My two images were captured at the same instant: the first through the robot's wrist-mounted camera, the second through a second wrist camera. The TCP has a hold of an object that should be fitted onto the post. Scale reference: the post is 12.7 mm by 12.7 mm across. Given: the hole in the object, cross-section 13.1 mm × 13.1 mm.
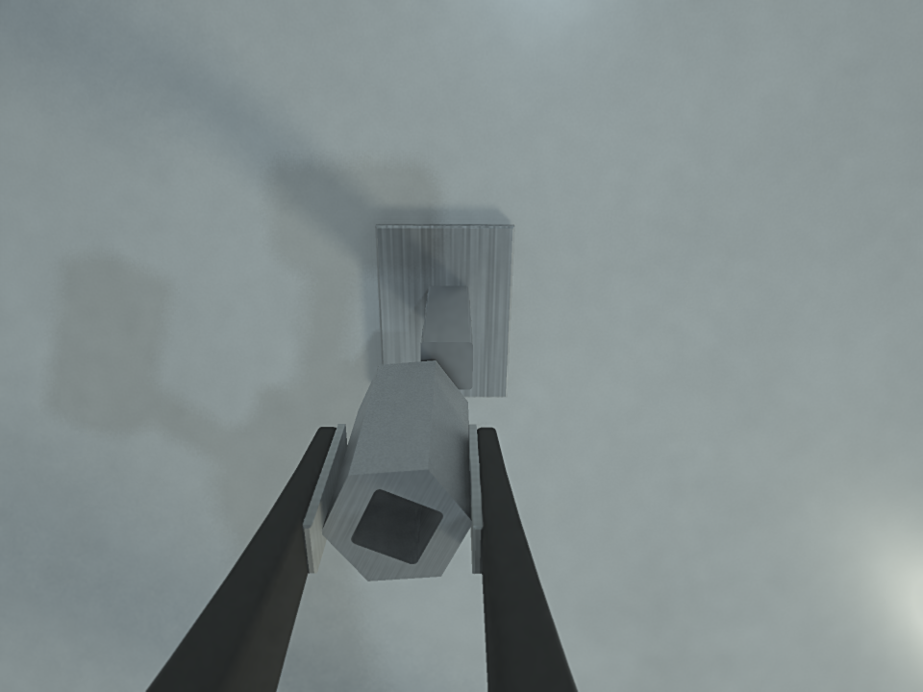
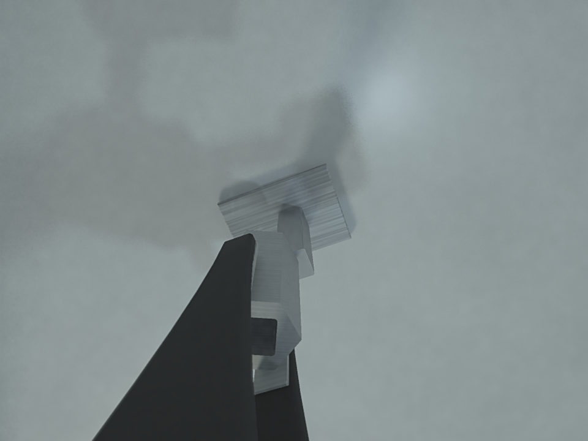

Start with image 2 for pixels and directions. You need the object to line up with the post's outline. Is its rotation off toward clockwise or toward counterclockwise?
It's off toward clockwise.
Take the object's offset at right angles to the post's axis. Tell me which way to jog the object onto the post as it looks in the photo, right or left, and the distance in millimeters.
Right, 13 millimeters
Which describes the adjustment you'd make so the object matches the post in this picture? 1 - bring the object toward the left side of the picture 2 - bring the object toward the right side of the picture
2
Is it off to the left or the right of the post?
left
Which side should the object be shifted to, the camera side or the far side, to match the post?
The far side, 4 mm.
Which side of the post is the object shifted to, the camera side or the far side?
The camera side, 4 mm.
